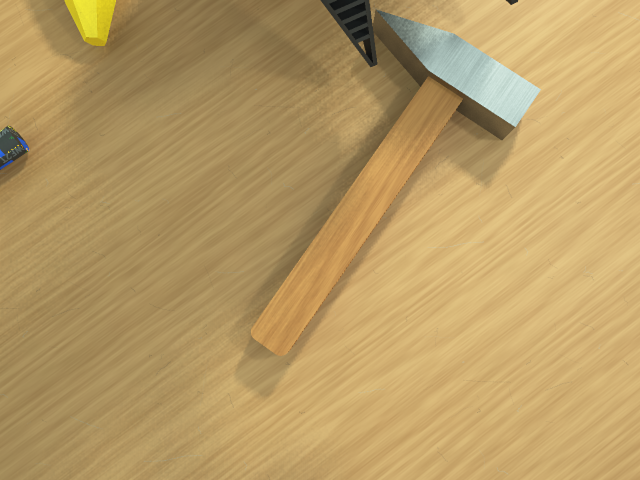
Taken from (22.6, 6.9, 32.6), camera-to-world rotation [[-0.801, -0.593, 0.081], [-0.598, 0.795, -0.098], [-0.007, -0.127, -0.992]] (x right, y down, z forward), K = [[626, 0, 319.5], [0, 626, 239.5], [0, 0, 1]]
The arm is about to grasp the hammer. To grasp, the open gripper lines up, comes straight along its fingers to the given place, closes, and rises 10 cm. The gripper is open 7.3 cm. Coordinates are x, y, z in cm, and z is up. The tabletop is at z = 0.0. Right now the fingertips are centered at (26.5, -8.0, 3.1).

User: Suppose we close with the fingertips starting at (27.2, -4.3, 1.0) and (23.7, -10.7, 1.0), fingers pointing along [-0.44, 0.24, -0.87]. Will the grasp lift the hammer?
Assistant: Yes.
